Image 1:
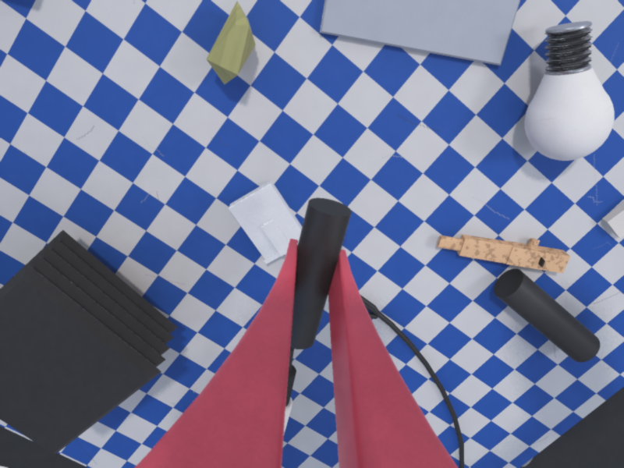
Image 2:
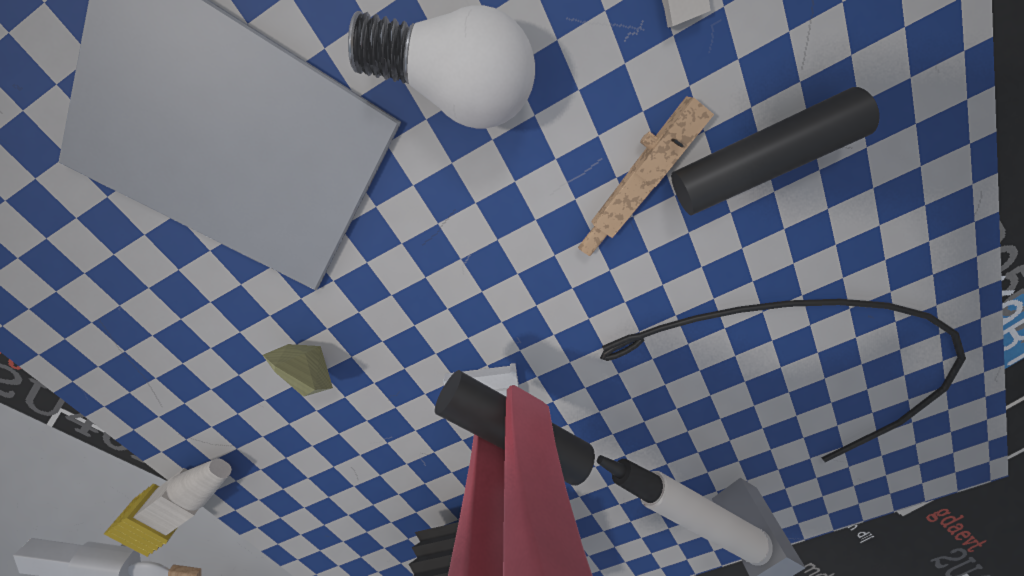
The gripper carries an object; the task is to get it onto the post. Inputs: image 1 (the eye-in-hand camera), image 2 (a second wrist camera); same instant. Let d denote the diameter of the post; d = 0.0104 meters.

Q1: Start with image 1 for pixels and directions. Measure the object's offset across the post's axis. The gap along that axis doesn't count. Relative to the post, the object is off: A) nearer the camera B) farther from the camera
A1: A
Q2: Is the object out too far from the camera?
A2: No
